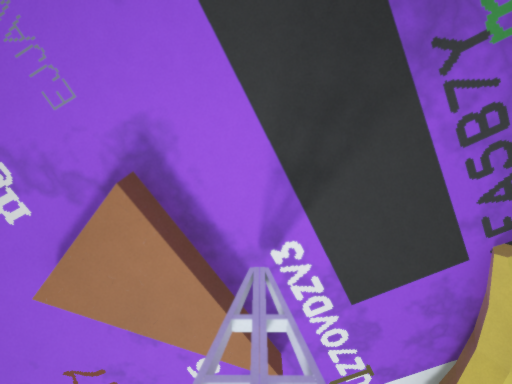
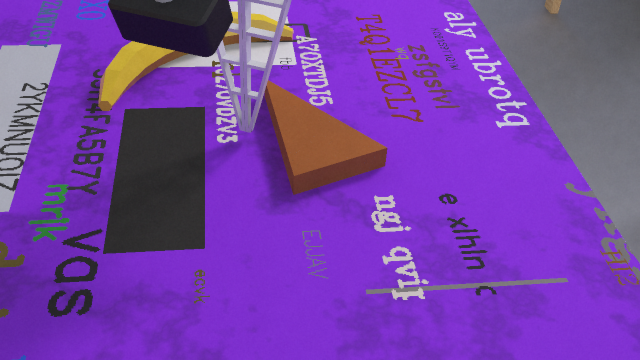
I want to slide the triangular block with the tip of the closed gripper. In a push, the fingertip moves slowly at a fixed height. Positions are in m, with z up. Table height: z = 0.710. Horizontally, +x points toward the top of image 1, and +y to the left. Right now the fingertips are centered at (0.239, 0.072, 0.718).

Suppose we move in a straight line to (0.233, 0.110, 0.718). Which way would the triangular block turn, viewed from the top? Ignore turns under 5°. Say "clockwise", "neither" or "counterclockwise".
neither
